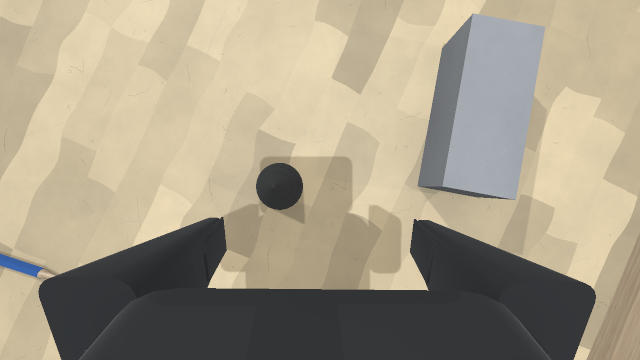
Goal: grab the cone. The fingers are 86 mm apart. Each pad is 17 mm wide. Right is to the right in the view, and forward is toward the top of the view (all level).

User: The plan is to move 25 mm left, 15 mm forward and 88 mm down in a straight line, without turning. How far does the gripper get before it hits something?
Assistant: All the way
